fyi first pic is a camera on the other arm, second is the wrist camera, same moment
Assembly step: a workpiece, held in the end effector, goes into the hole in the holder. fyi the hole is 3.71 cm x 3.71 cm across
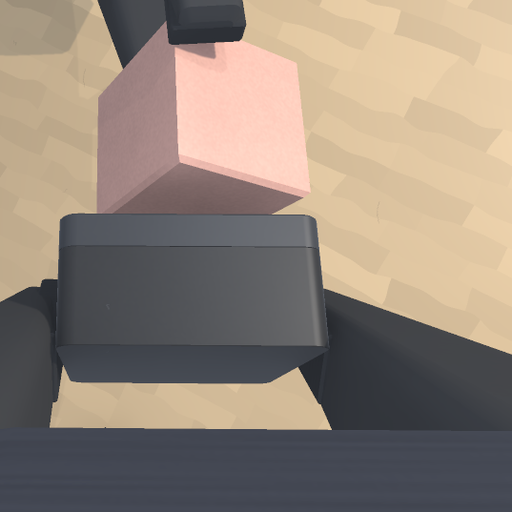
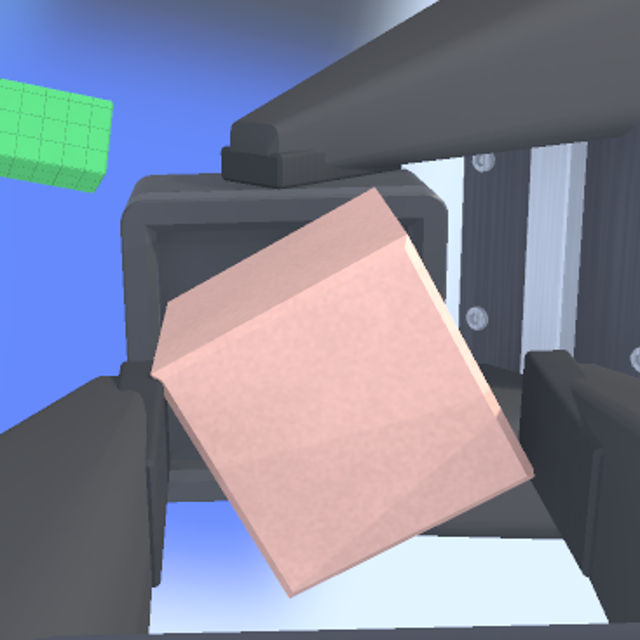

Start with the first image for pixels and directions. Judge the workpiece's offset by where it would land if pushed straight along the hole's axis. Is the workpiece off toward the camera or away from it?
toward

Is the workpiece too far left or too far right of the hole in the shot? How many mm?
Right, 5.0 mm
